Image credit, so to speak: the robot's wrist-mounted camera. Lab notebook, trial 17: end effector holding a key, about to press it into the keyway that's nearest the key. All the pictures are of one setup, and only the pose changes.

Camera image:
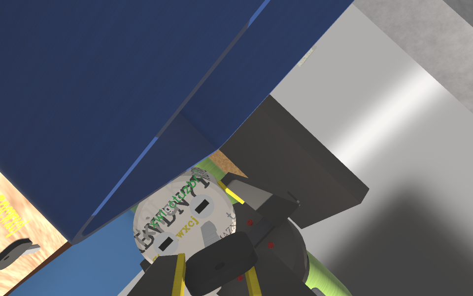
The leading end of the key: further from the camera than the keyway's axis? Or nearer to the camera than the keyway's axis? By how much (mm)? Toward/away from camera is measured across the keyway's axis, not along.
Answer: 1.8 mm further
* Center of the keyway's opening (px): (202, 206)
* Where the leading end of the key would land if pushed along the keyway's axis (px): (204, 209)

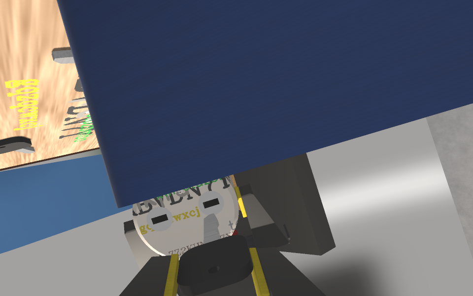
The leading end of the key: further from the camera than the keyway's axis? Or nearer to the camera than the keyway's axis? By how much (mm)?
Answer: 0.1 mm further
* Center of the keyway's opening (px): (211, 203)
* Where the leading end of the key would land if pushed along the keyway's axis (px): (211, 203)

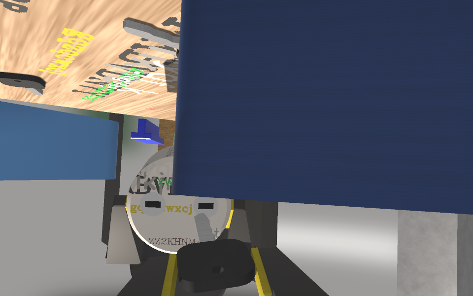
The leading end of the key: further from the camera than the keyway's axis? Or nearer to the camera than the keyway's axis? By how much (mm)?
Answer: 3.3 mm nearer
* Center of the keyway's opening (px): (205, 205)
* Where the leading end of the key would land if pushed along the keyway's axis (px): (201, 200)

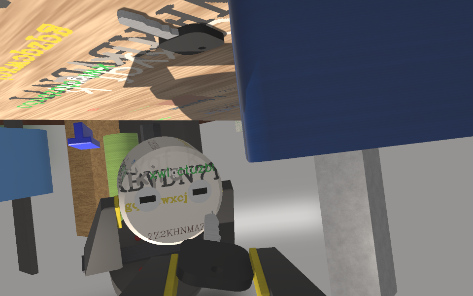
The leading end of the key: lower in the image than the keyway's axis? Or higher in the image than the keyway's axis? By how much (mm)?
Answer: 3.4 mm lower
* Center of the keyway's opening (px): (199, 191)
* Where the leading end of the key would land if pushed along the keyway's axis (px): (197, 197)
